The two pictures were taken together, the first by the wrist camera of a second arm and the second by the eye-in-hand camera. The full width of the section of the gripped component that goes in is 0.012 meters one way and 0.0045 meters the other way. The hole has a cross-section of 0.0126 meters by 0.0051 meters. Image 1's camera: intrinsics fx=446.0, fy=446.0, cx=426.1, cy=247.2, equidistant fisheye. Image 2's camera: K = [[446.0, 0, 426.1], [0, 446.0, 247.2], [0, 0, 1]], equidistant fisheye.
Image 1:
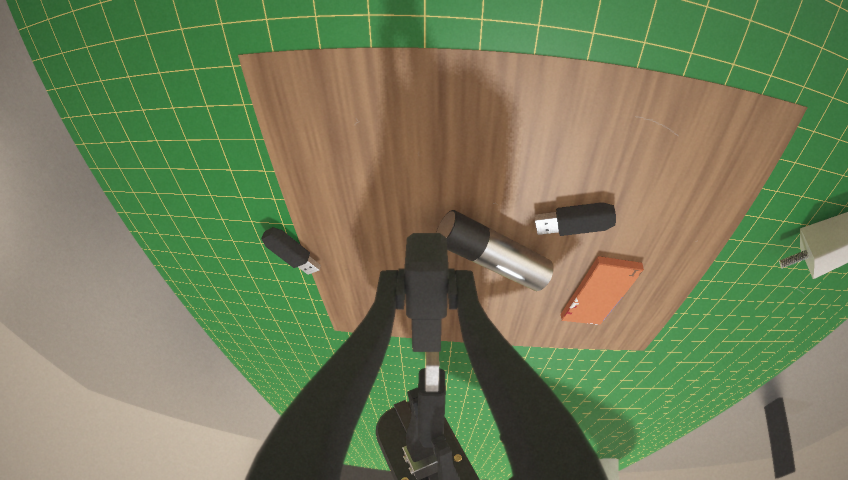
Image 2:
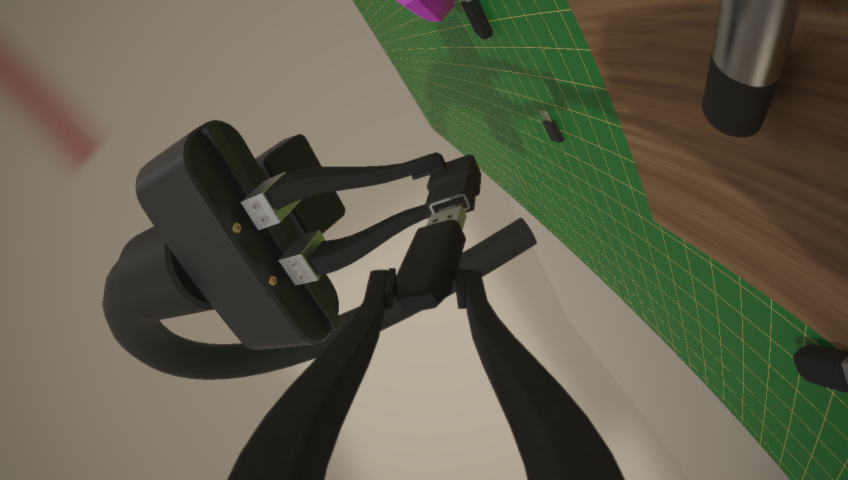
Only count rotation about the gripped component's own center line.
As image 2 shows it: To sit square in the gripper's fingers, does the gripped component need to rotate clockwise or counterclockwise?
Clockwise

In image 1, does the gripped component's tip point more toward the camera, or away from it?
Toward

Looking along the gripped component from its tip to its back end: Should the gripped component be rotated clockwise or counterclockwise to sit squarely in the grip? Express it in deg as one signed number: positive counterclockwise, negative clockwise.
26

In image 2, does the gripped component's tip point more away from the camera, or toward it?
Away
